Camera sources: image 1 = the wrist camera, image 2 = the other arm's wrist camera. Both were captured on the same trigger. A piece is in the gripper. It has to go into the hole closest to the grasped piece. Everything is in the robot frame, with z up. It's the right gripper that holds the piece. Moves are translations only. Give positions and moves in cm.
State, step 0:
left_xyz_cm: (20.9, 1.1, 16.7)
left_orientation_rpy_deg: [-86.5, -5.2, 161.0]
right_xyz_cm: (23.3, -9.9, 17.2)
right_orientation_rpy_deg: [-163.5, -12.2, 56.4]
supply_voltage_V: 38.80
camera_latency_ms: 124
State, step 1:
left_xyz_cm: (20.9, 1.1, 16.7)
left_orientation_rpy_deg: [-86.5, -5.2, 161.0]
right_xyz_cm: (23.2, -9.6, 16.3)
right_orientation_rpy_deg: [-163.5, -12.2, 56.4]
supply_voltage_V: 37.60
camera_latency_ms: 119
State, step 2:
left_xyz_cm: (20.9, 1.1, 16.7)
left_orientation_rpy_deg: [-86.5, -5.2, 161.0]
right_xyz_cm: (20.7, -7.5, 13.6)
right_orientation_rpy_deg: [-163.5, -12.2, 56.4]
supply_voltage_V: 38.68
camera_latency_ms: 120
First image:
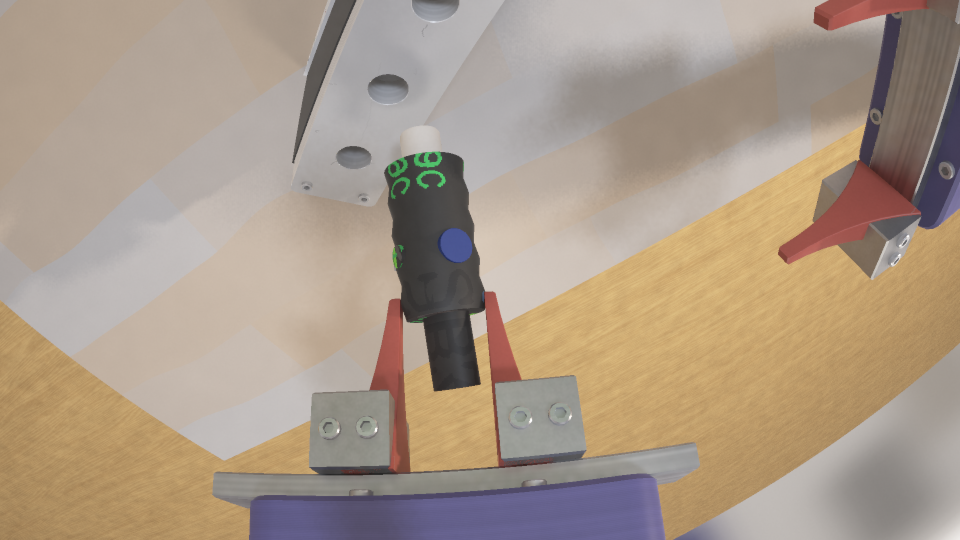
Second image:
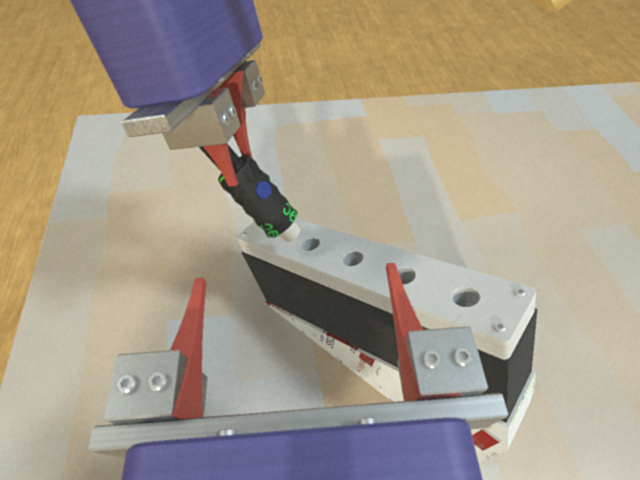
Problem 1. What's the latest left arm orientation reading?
[-86.5, -5.2, 161.0]
